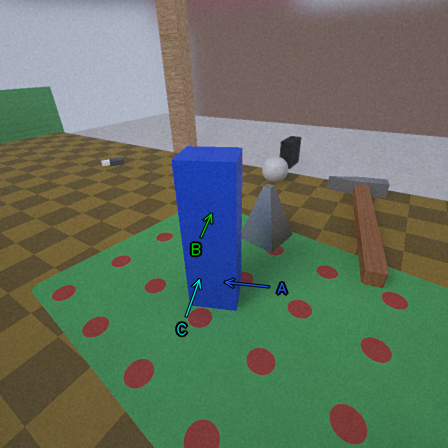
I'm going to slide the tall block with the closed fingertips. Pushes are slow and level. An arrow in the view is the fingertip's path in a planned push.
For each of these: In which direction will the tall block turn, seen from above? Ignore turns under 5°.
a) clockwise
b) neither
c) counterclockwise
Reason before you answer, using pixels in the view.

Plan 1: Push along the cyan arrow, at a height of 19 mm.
Center of mass: [213, 234]
Path: [186, 316] to [199, 279]
Looking along the push, its line passes 13 mm left of the center of mass.
Pushing on the left turns it clockwise.
Answer: a
